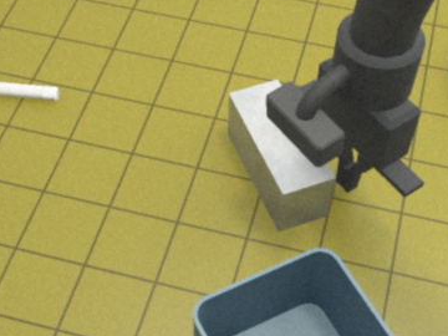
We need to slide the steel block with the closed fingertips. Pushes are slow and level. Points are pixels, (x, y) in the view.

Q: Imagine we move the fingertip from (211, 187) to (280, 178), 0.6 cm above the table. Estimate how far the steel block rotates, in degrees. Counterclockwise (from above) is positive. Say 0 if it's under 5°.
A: 14
